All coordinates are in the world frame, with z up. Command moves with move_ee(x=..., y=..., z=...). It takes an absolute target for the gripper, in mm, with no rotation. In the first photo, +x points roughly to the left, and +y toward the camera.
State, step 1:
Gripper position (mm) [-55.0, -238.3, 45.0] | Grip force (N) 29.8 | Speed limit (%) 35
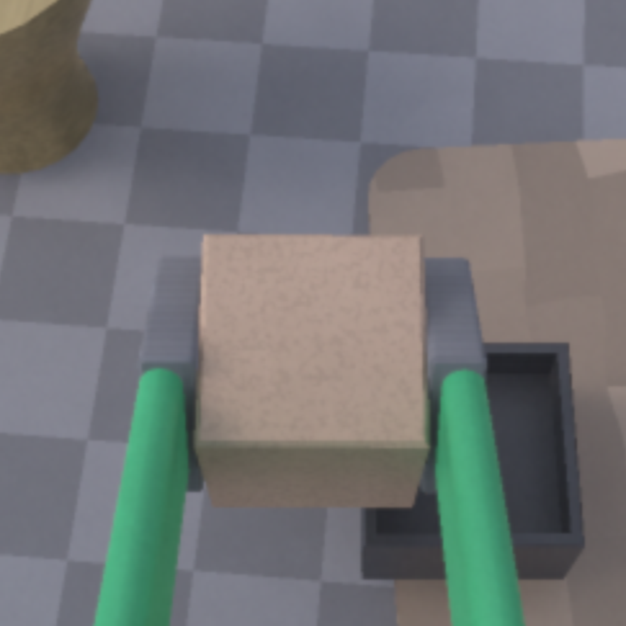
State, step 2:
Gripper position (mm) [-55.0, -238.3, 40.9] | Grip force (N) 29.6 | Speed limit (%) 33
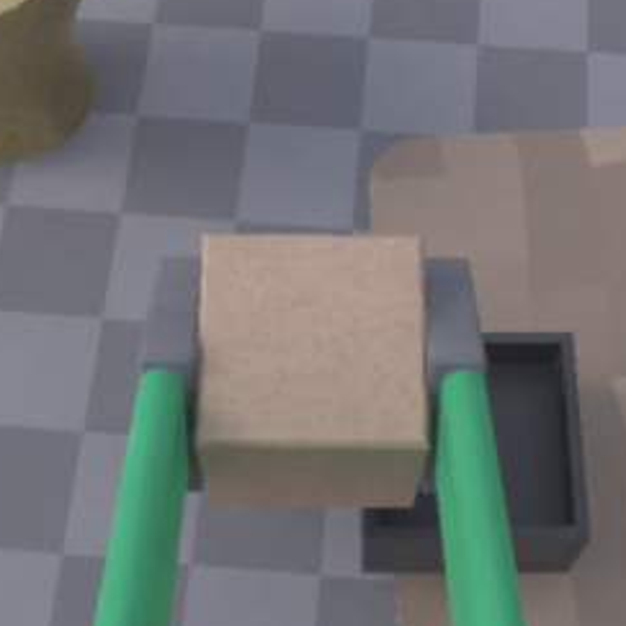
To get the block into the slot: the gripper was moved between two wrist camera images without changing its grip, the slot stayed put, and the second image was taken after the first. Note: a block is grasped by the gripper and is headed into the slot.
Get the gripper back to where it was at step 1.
move_ee(x=-55.0, y=-238.3, z=45.0)

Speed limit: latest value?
33%
